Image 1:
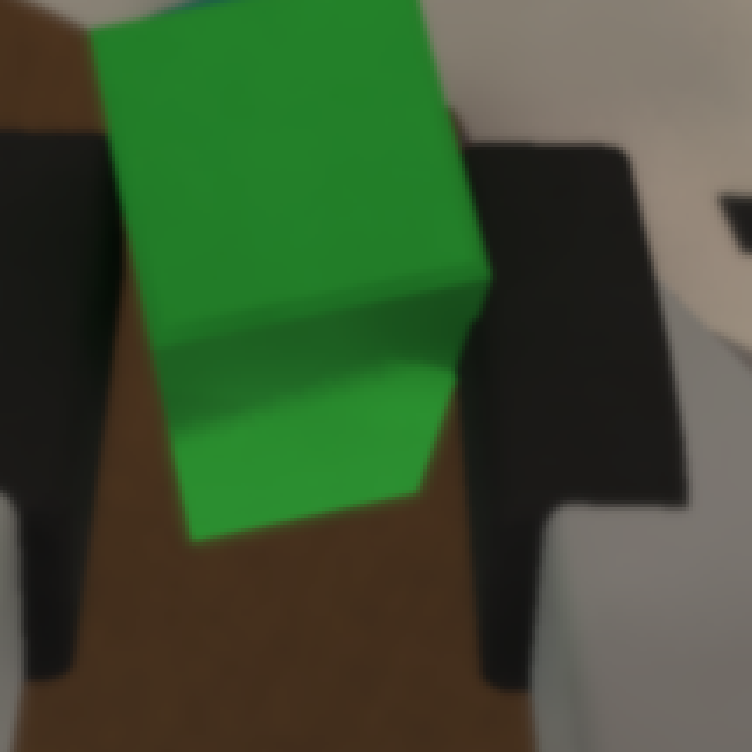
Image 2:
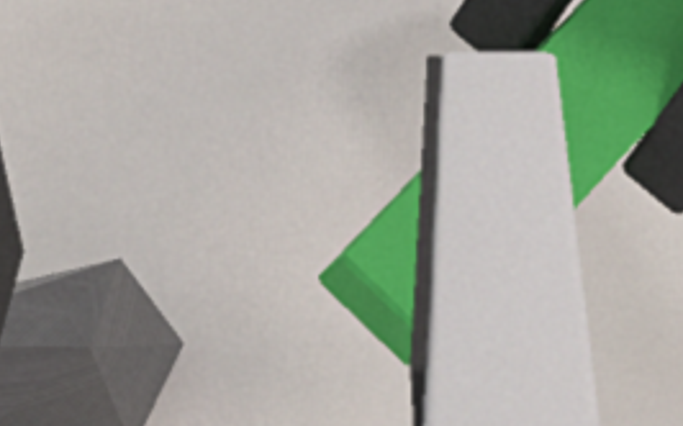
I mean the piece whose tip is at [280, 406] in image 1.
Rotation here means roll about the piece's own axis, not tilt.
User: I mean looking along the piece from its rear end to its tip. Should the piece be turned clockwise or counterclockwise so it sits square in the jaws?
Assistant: Clockwise
